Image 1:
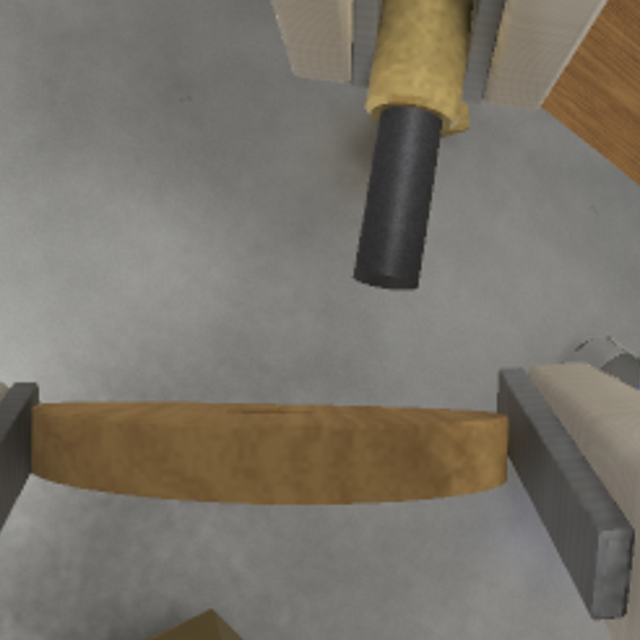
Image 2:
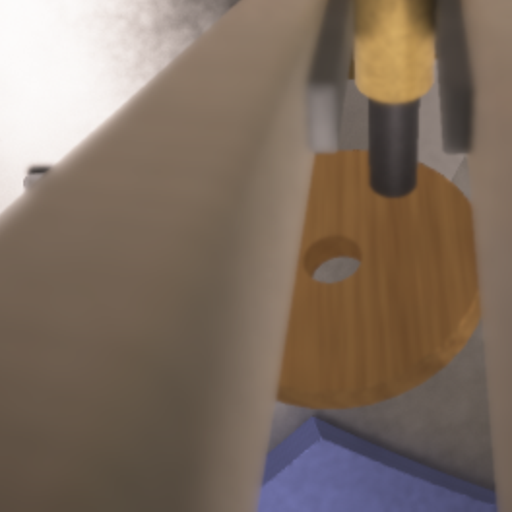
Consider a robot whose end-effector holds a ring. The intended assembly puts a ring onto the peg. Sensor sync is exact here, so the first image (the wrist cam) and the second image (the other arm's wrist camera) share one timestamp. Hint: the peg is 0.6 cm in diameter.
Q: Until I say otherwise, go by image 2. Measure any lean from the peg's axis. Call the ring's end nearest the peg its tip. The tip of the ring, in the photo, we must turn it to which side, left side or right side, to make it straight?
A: right
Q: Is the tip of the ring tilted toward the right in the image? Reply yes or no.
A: no
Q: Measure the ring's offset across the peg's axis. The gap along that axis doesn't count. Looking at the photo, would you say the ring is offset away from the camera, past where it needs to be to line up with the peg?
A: No
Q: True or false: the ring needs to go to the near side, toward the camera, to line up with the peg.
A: False
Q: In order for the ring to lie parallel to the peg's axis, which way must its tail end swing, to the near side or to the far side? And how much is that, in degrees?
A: 7° to the near side
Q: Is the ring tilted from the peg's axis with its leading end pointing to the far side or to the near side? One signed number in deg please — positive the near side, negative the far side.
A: 7
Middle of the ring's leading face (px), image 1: (270, 412)
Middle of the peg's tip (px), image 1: (385, 282)
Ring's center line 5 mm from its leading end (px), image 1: (268, 468)
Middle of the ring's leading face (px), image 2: (332, 258)
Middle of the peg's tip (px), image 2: (393, 181)
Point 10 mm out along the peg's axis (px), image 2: (392, 234)
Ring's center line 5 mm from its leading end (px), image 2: (339, 277)
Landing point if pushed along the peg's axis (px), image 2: (328, 189)
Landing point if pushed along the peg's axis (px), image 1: (297, 263)
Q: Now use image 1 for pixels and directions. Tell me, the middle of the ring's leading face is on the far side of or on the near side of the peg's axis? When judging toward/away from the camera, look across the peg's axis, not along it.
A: Near side
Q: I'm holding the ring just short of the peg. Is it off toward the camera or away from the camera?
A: It's off toward the camera.
